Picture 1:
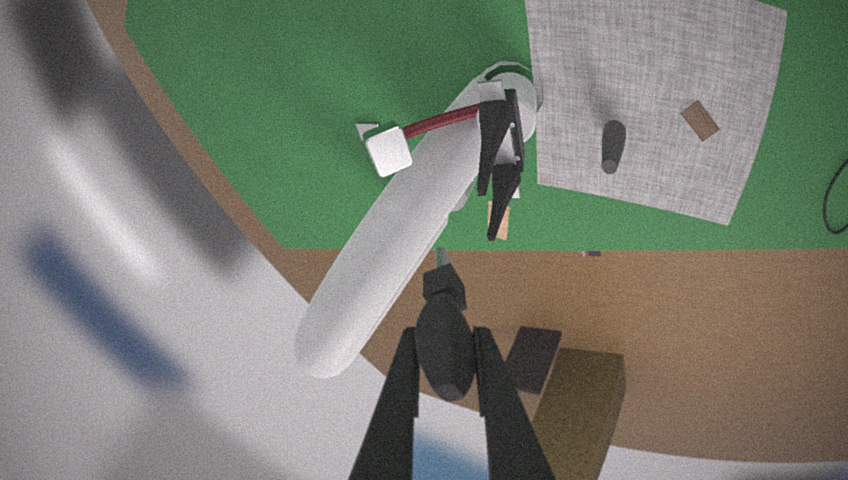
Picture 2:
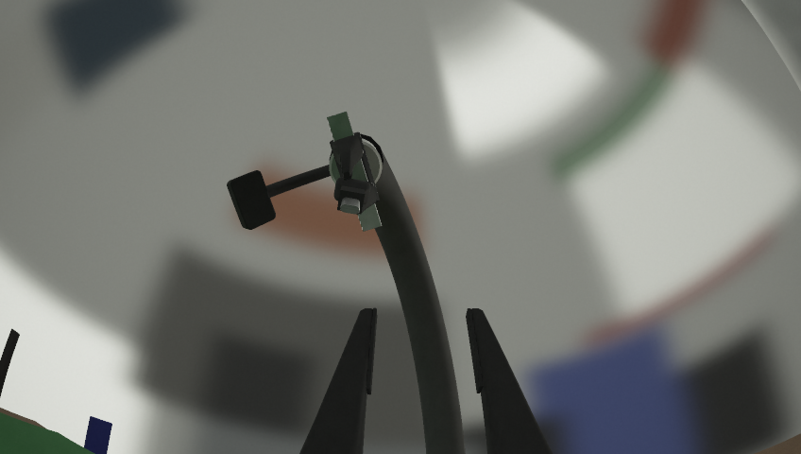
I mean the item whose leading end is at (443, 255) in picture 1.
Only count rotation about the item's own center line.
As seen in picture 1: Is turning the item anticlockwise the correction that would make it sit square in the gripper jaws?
no

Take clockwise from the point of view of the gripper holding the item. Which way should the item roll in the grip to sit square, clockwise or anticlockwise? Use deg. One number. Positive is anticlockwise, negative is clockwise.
-28

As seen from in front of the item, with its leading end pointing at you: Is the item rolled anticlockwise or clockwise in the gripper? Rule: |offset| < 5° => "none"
clockwise
